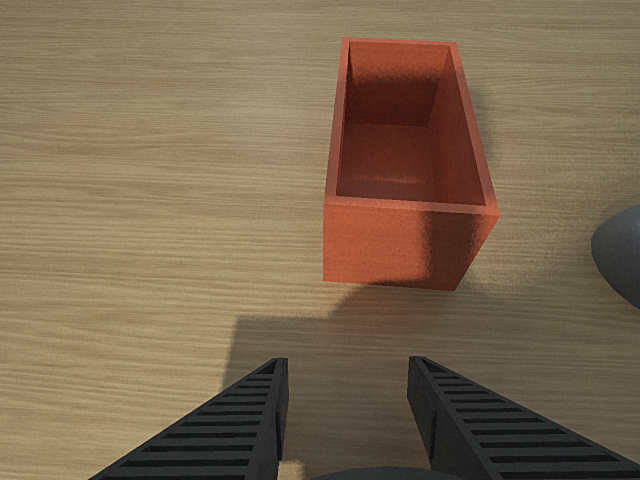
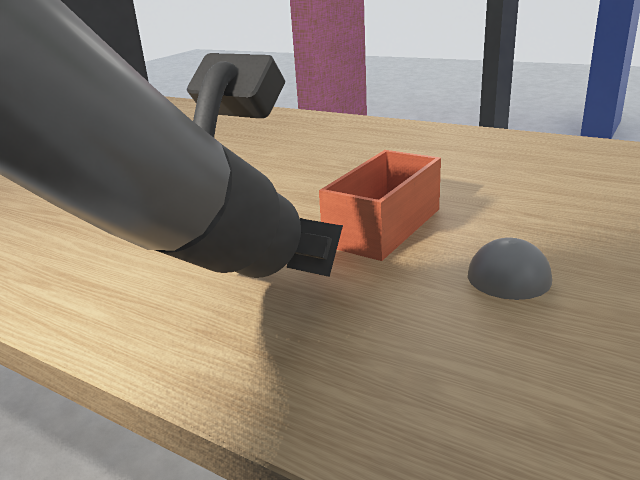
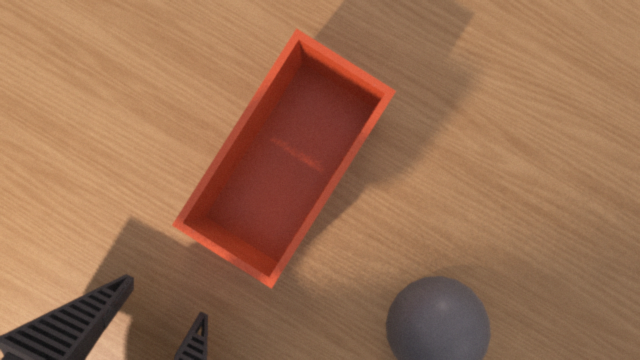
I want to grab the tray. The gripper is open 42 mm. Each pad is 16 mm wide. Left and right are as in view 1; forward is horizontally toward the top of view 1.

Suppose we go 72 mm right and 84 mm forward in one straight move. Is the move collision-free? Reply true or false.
false
